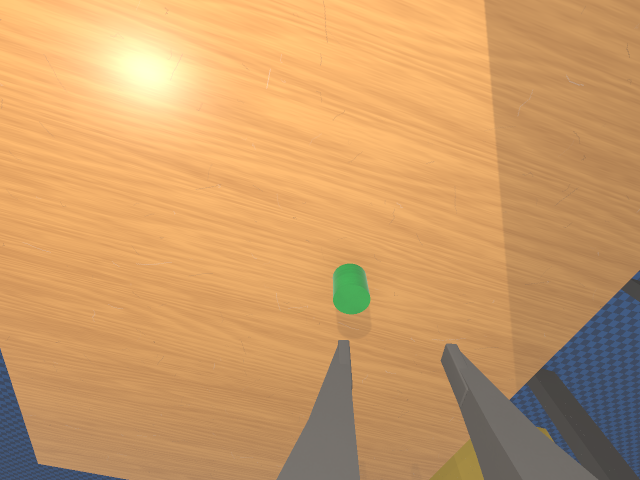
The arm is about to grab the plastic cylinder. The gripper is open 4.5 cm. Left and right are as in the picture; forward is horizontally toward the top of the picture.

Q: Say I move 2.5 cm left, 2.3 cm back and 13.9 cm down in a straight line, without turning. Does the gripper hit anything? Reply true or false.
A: false
